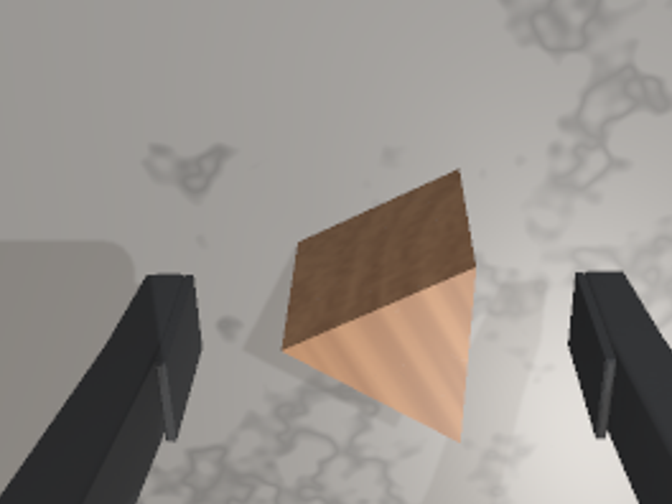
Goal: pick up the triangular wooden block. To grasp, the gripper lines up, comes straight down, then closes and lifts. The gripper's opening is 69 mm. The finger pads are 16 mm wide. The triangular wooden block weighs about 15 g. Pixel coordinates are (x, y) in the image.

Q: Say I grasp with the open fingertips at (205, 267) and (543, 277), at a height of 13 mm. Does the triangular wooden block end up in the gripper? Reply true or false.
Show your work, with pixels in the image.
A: Way in: clear.
The fingers overlap it by 25 mm from their tips.
Width at the pads: 33 mm
Once gripped, the pads press on it head-on.
Weight: about 15 g
Center of mass: (403, 297), 5 mm horizontally from the middle of where it's gripped
The pads can hold that.
Answer: true
